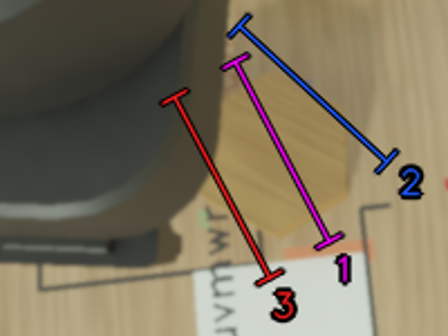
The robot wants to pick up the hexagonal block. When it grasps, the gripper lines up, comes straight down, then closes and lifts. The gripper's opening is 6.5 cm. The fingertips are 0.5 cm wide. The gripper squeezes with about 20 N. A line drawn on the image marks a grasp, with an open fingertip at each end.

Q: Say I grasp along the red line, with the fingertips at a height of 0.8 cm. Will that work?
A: No
